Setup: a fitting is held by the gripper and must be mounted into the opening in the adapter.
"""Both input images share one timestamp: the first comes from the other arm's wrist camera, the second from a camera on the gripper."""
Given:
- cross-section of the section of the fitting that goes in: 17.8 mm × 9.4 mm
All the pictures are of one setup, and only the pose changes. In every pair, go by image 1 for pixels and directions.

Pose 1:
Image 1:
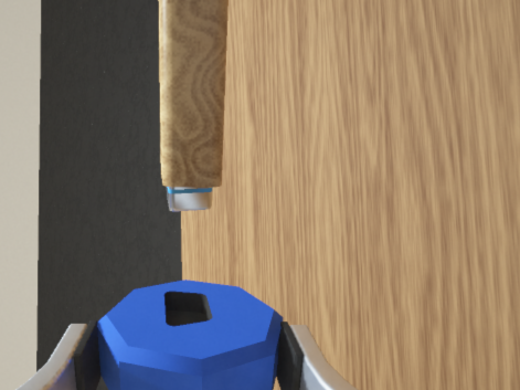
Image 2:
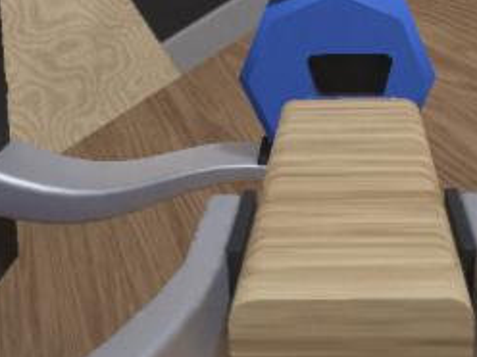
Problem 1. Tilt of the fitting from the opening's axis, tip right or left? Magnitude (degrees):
0 degrees
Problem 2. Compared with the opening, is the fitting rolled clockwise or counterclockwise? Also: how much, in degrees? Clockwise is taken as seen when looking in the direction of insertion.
0 degrees
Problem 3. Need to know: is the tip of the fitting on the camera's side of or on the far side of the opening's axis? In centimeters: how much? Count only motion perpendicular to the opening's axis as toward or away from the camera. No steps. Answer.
0.00 cm

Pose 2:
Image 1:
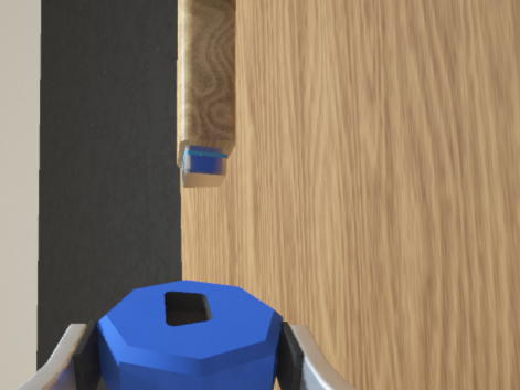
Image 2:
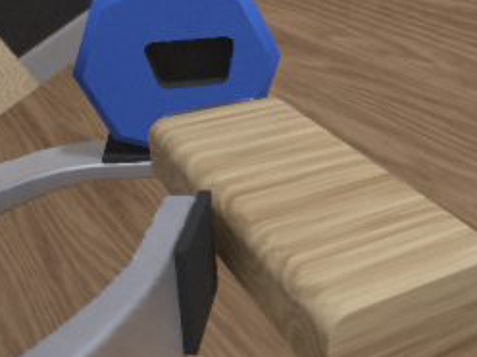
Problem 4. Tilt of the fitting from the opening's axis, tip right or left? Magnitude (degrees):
1 degree right
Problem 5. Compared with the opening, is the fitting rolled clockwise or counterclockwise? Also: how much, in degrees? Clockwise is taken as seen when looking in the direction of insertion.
2 degrees clockwise
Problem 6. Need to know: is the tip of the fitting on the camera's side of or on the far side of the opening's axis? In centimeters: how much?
0.39 cm to the far side

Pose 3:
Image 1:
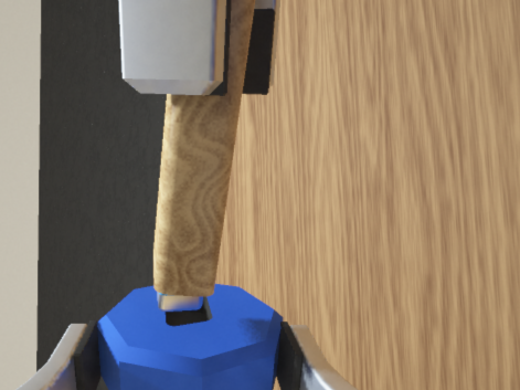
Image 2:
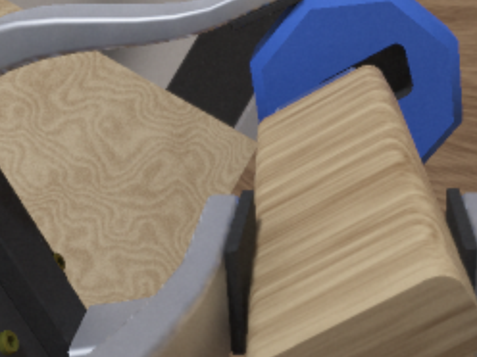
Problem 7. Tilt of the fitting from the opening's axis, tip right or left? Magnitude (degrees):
6 degrees left
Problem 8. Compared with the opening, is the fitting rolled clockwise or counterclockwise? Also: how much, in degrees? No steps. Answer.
0 degrees
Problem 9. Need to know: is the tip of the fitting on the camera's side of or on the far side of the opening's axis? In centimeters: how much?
0.90 cm to the camera's side
